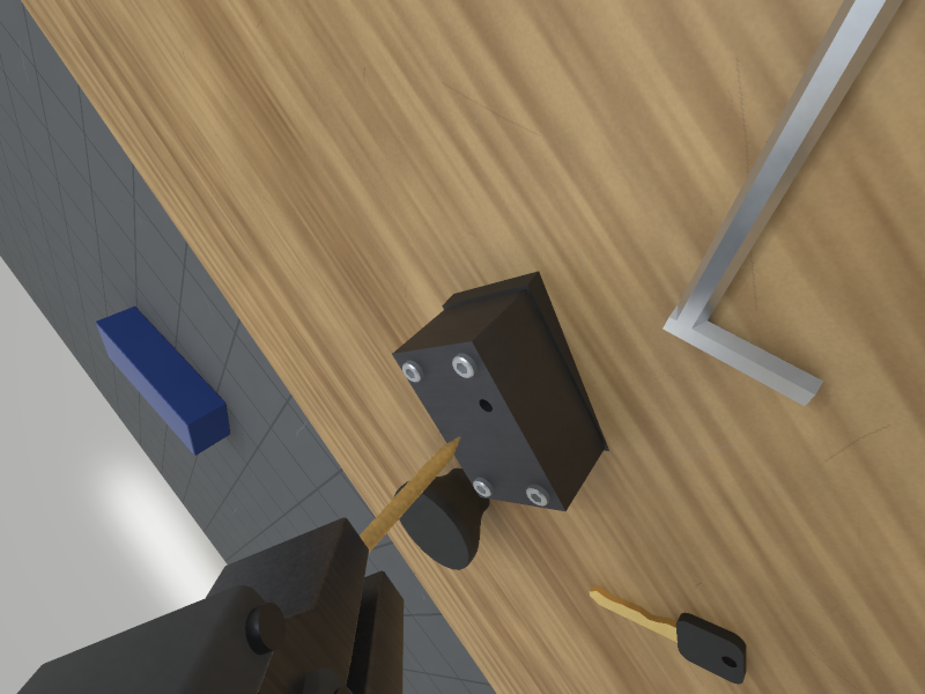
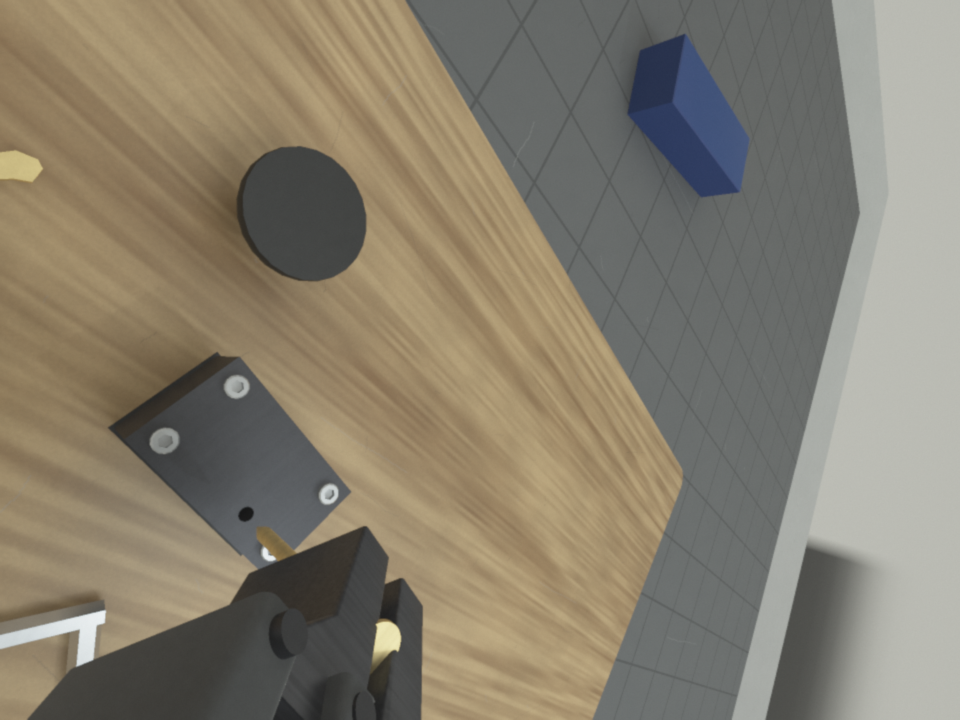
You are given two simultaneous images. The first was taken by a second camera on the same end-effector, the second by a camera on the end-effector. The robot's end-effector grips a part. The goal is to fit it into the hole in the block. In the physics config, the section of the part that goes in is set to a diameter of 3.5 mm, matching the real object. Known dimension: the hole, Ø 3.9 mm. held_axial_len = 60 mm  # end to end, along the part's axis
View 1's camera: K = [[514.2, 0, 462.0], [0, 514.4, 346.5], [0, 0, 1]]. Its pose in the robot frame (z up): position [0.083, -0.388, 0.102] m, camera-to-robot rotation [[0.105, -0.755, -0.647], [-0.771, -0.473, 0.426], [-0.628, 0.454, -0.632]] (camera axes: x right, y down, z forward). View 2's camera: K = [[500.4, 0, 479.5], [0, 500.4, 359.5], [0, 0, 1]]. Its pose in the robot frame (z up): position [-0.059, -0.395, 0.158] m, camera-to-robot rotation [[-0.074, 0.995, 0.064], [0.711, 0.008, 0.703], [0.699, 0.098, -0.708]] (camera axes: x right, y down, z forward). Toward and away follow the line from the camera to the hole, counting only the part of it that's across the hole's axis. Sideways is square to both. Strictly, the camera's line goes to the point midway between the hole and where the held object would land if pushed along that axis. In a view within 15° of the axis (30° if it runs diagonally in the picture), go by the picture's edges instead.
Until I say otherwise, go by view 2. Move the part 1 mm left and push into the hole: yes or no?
No. That move goes the wrong way. Swing the part's tail end 2° up in the image, pivoting on its tip. Move the part 1 mm right. Then push it straight in.
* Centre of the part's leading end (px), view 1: [459, 437]
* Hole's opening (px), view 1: [485, 405]
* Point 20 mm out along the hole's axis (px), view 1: [434, 463]
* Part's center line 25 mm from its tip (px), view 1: [386, 519]
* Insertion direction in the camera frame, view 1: [0.58, -0.55, 0.60]
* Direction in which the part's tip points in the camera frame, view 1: [0.57, -0.53, 0.63]
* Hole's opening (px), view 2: [246, 514]
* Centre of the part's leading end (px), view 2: [257, 527]
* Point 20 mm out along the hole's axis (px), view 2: [272, 535]
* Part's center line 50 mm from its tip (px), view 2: [349, 619]
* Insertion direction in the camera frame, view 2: [-0.65, -0.01, 0.76]
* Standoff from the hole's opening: 11 mm
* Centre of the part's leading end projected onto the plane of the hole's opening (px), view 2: [243, 515]
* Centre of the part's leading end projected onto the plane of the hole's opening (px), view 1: [487, 406]
